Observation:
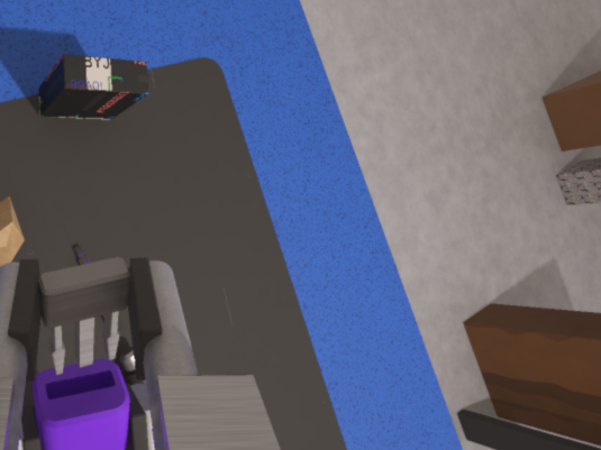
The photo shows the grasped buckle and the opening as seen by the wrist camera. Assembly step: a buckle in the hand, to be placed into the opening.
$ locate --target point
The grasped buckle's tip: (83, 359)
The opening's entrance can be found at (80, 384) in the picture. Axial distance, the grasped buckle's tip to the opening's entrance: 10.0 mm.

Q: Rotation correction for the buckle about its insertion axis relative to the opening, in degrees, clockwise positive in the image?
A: +5
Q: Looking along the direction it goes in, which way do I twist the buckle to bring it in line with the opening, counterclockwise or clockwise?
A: Twist it 5° clockwise.
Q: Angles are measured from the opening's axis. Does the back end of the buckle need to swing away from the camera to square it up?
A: Yes
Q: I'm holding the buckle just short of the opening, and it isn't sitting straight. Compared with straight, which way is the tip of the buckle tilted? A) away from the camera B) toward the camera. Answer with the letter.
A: A
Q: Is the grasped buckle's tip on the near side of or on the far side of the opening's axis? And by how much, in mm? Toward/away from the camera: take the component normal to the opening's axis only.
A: 3.3 mm to the far side
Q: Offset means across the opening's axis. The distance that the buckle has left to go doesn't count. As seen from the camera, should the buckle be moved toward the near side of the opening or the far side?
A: near
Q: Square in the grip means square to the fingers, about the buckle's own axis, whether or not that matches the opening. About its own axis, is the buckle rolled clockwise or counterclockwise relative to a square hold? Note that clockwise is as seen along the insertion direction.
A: Counterclockwise
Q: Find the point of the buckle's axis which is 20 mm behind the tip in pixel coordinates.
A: (84, 323)
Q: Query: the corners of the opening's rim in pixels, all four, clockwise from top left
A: (44, 383), (111, 369), (116, 385), (47, 400)
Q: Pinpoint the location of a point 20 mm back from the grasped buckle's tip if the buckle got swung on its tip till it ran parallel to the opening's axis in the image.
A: (82, 319)
